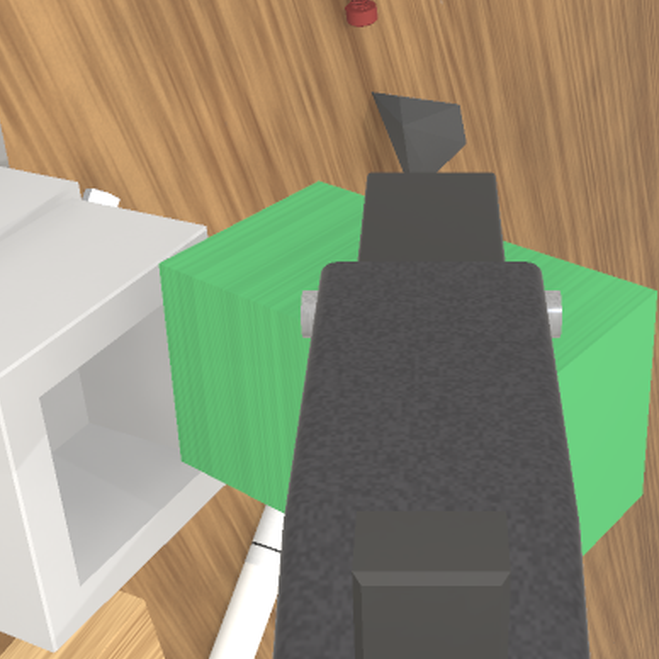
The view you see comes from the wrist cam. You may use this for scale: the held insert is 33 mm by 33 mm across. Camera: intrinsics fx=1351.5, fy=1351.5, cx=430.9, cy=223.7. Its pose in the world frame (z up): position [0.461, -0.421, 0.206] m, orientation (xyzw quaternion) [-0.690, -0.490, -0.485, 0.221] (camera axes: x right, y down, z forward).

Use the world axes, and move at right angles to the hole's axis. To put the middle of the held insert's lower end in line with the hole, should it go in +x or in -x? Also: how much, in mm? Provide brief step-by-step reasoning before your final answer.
Move down in the image ≈ 20.9 mm, along [0.77, -0.64, 0.00]
Move away from the camera ≈ -1.9 mm, along [0.64, 0.77, 0.00]
x: 20.9 × 0.77 + -1.9 × 0.64 = 14.9 mm
=> 14.9 mm +x
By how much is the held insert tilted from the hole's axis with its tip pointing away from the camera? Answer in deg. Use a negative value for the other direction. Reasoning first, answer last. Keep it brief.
If it were straight, the held insert would be seen about 58° from end-on
It's seen about 51° from end-on
Its tail end leans 58 - 51 = 7° towards the camera, so its tip points away from the camera
=> +7
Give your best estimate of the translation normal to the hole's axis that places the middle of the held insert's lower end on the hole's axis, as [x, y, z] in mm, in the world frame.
[14.8, -14.9, 0.0]
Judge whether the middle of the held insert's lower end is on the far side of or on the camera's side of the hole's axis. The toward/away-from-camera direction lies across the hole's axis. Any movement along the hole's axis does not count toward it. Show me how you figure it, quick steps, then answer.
Tip at (251, 318), hole at (135, 431)
Gap along the axis ≈ 13.0 mm
Pushed straight in, it lands at (181, 301)
Its miss has a component of 7.5 px away from the camera
Scale that way ≈ 3.84 px/mm
Offset = 7.5 / 3.84 = 2.0 mm
=> far side
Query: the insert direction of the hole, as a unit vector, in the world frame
[0.00, 0.00, -1.00]
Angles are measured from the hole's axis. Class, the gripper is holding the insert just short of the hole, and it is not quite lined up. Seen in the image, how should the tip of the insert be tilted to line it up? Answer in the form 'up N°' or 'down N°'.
down 7°
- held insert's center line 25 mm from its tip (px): (380, 371)
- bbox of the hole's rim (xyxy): [39, 285, 213, 586]
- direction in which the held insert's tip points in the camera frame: [-0.80, -0.26, 0.54]
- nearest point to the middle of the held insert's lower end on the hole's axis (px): (205, 452)
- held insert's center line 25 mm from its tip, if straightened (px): (396, 353)
